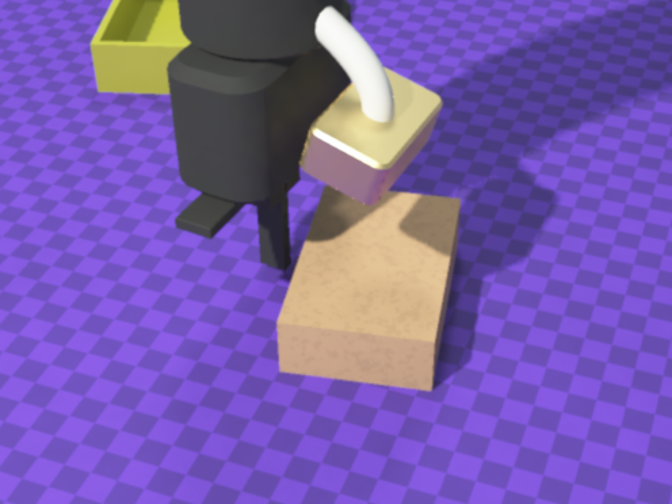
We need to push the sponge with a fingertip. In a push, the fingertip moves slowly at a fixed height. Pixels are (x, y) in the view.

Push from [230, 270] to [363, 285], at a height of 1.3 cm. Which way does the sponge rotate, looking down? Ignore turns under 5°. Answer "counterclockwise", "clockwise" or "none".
none
